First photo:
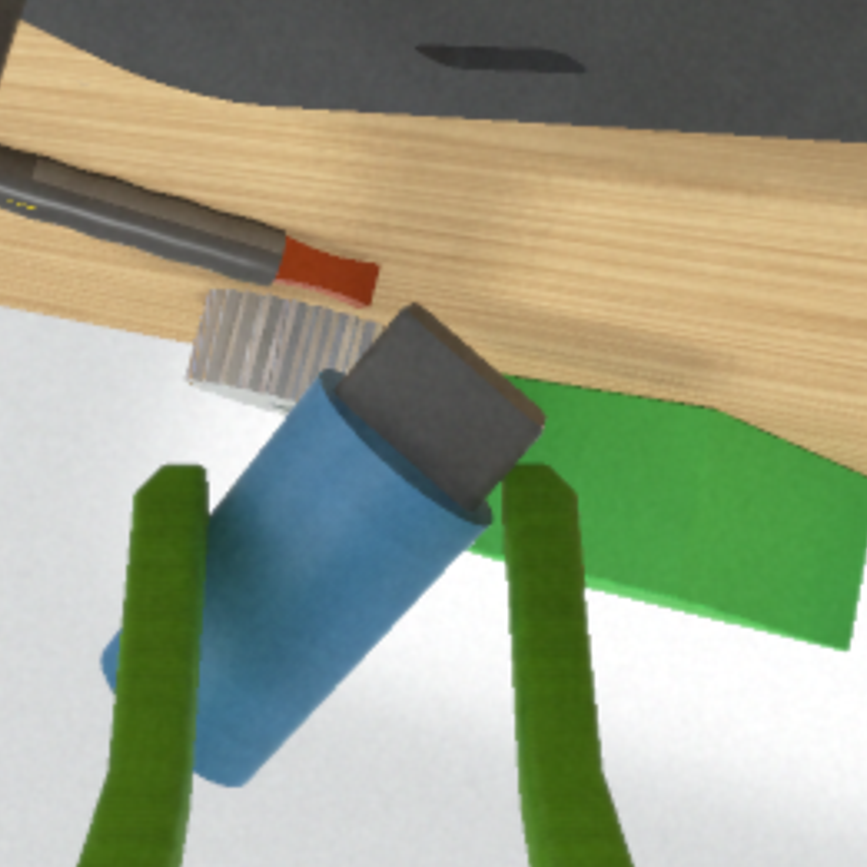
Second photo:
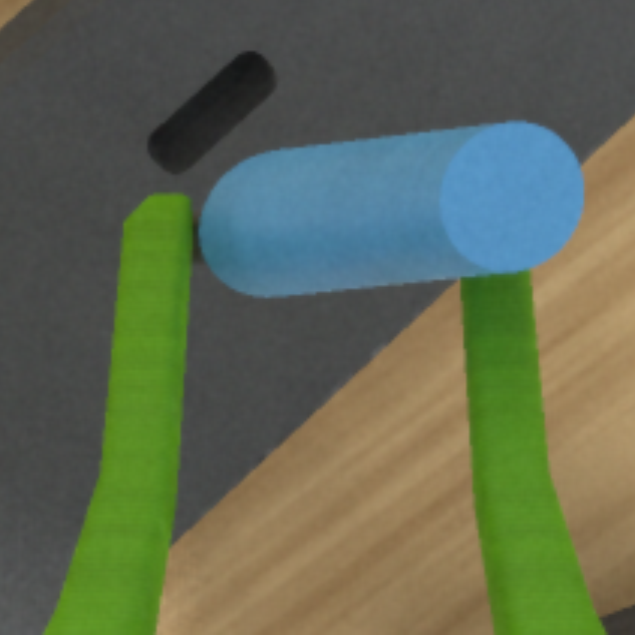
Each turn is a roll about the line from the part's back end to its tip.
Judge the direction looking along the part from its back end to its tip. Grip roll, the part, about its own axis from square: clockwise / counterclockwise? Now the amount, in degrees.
15° counterclockwise

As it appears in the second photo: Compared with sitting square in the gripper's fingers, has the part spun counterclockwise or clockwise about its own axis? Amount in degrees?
15° counterclockwise

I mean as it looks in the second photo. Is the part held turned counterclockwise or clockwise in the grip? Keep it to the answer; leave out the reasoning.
counterclockwise

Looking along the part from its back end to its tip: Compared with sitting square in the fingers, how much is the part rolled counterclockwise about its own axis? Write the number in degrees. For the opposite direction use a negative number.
15
